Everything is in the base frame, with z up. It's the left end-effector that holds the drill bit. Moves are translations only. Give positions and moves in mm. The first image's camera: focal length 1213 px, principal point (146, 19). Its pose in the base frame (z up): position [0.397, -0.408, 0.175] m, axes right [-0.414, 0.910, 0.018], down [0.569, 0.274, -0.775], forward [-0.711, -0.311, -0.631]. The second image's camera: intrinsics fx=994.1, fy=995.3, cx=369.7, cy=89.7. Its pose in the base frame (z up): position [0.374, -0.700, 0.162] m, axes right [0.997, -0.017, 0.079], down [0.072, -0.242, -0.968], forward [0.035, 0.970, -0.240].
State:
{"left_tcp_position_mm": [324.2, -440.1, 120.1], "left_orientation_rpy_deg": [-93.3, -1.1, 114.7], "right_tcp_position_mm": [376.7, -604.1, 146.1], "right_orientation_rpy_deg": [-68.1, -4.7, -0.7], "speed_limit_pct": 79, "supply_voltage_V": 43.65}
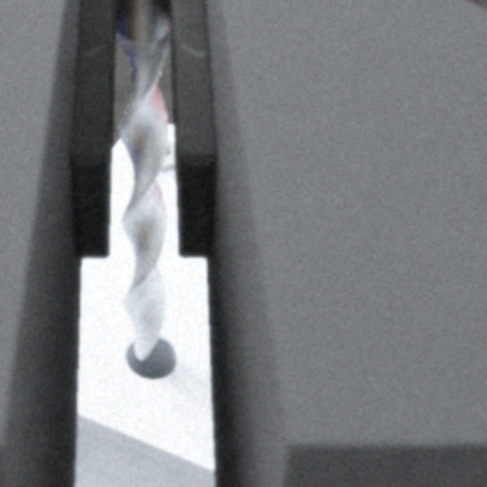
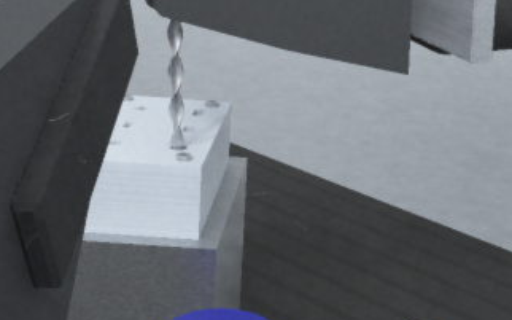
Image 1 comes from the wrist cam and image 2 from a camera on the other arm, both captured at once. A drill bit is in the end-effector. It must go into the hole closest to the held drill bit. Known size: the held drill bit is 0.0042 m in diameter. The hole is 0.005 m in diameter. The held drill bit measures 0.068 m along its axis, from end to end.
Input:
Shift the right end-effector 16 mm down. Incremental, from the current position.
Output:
[0.0, 0.0, -16.0]
